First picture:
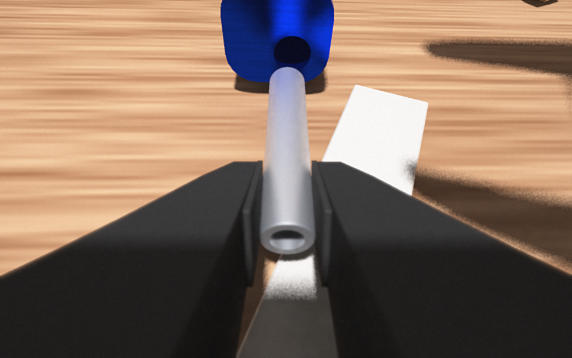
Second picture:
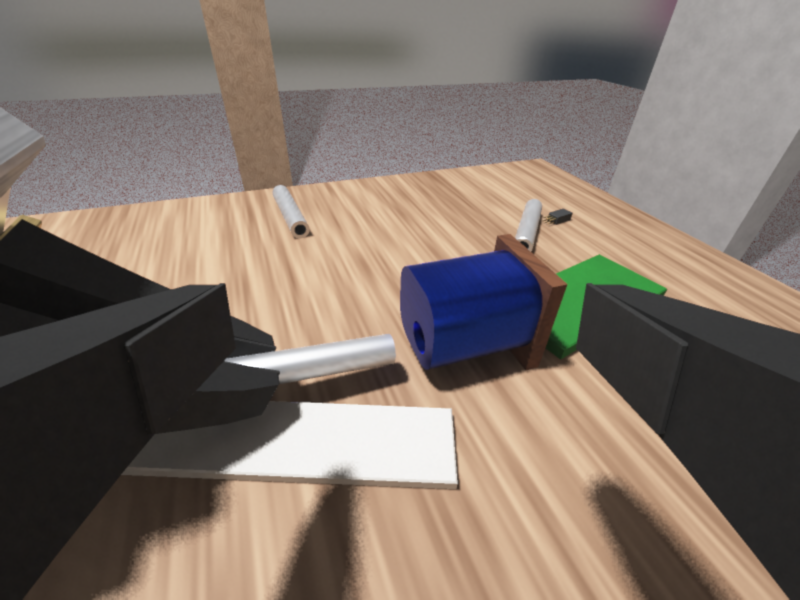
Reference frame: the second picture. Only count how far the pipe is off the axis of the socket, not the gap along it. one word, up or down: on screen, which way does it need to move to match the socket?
up

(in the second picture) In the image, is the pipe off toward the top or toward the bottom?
Bottom

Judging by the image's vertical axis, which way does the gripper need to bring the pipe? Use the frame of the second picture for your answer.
Up

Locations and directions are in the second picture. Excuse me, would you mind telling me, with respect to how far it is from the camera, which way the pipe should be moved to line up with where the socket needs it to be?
Nearer the camera

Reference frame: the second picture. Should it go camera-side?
Yes.

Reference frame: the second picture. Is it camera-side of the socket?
No.

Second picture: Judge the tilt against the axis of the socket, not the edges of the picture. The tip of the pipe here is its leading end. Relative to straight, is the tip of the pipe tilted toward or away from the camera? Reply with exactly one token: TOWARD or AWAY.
AWAY

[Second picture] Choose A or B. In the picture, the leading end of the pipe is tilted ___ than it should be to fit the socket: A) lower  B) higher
A
